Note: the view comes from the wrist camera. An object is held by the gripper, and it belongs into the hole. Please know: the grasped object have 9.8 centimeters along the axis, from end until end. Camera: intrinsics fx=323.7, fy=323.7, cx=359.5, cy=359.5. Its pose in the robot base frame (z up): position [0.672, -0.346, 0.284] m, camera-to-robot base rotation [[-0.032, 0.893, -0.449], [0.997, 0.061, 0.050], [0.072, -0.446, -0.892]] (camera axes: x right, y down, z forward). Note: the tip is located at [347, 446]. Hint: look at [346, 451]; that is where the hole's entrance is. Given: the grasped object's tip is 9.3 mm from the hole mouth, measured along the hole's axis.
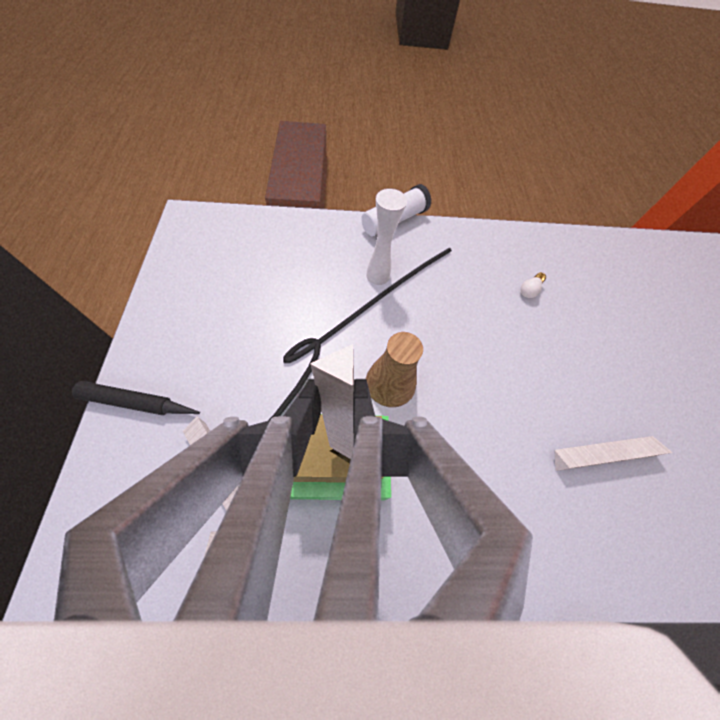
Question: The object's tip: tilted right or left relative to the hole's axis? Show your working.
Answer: Tip at [347, 446]
50 mm back along its center line: [343, 414]
If it were straight, that would be at [350, 426]
The difference has a component of 7.0 px left
At about 1.97 px/mm, that's 7.0 / 1.97 = 3.6 mm
Its back end leans asin(3.6 / 50) = 4° that way, so its tip points right
Answer: right

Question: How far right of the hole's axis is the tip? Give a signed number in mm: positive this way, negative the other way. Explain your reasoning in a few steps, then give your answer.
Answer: Tip at [347, 446], hole at [346, 451]
Gap along the axis ≈ 9.3 mm
Pushed straight in, it lands at [346, 449]
Its miss has a component of 0.0 px right
Scale that way ≈ 1.5 px/mm
Offset = 0.0 / 1.5 = 0.0 mm
Answer: 0.0

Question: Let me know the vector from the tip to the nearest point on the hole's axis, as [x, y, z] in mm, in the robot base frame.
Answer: [1.0, 0.0, 0.0]

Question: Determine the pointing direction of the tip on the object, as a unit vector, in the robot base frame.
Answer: [0.12, 0.08, -0.99]

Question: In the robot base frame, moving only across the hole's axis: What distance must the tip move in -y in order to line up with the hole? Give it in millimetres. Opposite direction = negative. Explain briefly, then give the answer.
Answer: Move right ≈ 0.0 mm, along [-0.03, 1.00, 0.00]
Move down in the image ≈ 1.0 mm, along [1.00, 0.03, 0.00]
y: 0.0 × 1.0 + 1.0 × 0.03 = 0.0 mm
Answer: 0.0

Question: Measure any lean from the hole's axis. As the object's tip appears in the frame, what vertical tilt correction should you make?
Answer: Tip tilted up

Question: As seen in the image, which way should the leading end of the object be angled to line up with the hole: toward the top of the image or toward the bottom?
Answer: top
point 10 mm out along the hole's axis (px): [347, 448]
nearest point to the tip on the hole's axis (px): [346, 448]
